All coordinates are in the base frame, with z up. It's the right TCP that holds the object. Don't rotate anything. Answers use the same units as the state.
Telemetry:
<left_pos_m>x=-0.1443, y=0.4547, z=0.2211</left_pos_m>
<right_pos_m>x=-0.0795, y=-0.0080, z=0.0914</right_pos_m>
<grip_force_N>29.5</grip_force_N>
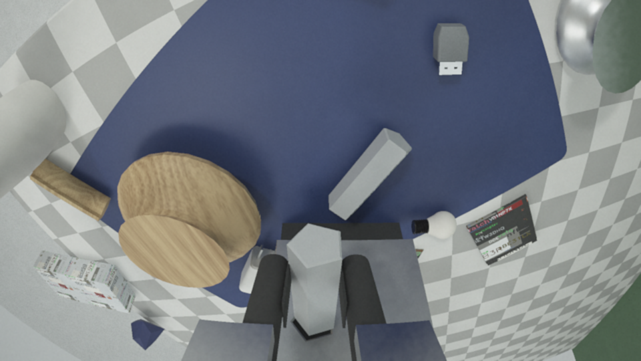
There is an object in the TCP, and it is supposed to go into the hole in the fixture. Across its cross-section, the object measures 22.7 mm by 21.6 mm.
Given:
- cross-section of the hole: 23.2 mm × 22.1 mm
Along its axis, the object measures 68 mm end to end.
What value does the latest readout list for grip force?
29.5 N
